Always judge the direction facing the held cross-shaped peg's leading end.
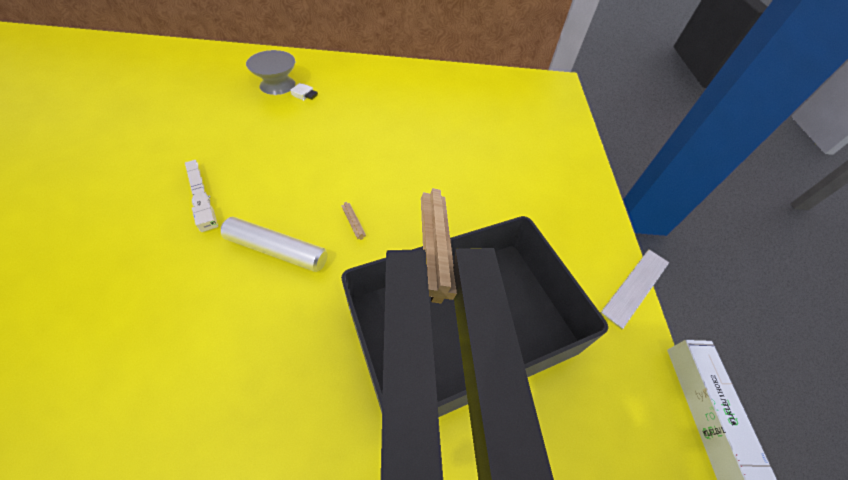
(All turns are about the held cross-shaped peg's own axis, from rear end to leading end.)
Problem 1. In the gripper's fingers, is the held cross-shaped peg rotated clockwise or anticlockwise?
anticlockwise
